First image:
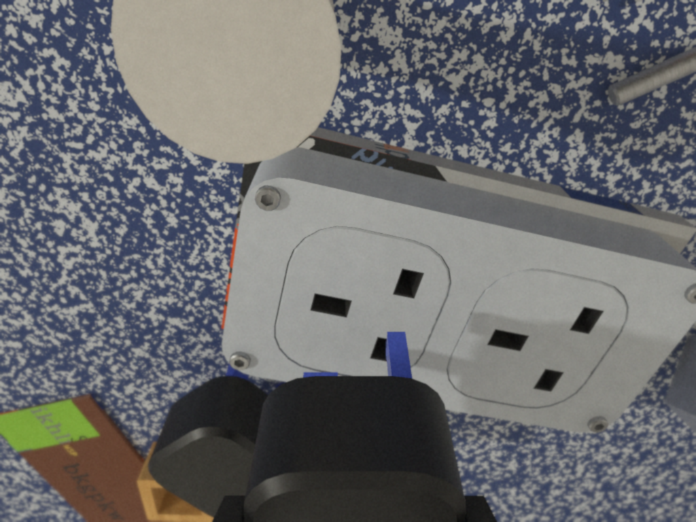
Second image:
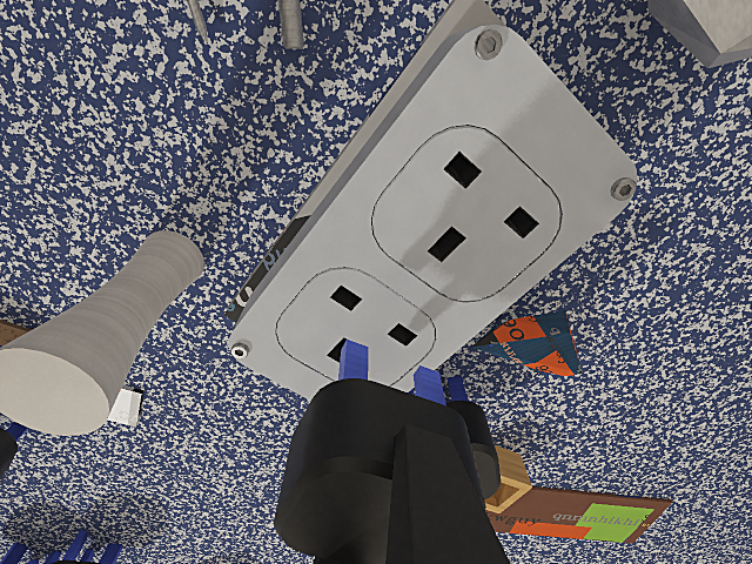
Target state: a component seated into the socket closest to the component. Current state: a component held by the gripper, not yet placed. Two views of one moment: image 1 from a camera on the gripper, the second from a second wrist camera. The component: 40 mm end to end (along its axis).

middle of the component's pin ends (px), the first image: [352, 376]
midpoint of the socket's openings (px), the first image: [359, 311]
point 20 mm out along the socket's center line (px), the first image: [361, 366]
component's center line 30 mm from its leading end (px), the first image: [353, 495]
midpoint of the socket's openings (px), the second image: [356, 336]
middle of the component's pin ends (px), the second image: [376, 382]
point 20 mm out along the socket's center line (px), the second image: [353, 382]
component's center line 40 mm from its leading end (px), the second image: [378, 526]
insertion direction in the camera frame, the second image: [0.00, -0.52, 0.85]
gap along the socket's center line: 15 mm
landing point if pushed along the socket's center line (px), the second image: [376, 348]
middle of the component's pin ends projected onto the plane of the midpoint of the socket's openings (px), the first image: [352, 335]
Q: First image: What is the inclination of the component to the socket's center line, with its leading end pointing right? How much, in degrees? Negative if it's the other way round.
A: 0
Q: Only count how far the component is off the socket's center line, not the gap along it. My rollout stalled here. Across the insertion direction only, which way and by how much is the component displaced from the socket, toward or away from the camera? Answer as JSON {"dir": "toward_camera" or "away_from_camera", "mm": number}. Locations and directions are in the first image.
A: {"dir": "away_from_camera", "mm": 8}
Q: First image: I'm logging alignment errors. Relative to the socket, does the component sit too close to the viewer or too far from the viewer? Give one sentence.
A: It sits too far from the viewer.
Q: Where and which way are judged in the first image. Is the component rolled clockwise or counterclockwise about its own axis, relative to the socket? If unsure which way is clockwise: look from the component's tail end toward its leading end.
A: counterclockwise
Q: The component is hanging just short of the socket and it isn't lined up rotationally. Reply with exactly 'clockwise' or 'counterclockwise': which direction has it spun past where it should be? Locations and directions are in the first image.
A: counterclockwise
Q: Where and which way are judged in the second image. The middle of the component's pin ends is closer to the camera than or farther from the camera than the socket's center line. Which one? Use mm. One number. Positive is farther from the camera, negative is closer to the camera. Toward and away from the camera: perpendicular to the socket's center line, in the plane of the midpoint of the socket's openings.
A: +5
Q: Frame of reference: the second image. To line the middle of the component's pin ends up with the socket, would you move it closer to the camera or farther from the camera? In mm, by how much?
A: closer, 5 mm
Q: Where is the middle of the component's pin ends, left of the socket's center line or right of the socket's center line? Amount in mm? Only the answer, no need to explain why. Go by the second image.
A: right, 7 mm
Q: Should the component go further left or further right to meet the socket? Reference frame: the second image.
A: left
